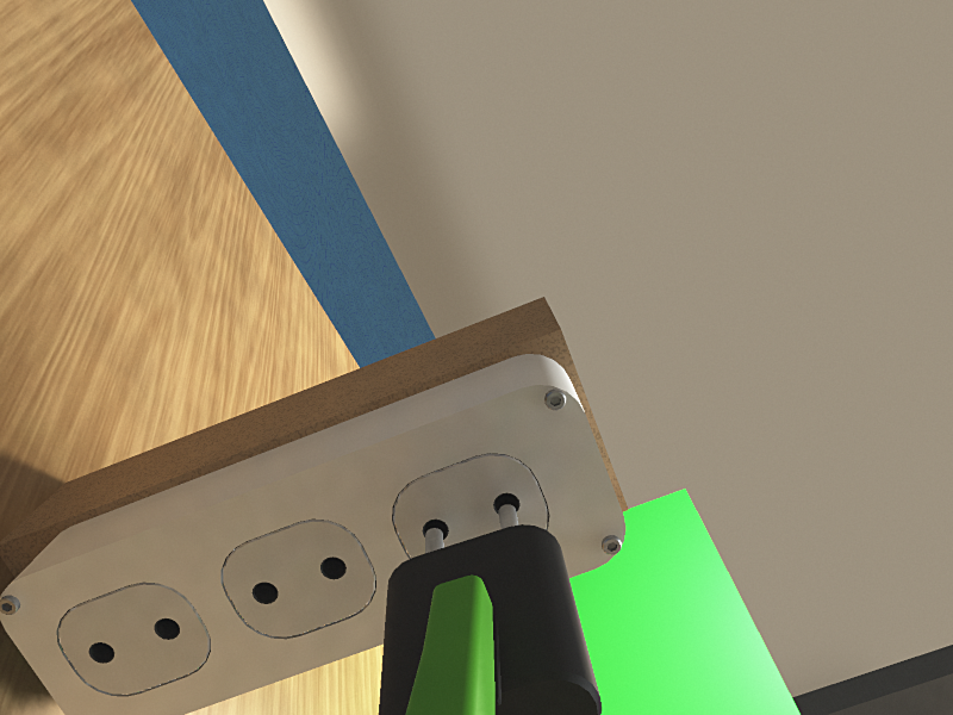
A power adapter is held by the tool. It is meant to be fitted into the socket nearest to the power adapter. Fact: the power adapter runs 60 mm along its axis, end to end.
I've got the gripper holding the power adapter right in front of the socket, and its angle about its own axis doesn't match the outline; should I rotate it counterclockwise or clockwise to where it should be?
Rotate it 3° counterclockwise.

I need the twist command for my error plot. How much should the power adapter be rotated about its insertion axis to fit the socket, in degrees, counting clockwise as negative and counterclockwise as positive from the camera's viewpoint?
3°

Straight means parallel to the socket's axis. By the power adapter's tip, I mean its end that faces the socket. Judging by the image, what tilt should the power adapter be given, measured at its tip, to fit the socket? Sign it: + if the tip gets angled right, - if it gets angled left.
2°

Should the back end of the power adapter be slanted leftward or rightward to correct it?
It should be slanted leftward.

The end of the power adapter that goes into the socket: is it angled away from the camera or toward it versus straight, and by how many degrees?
Toward the camera, 6°
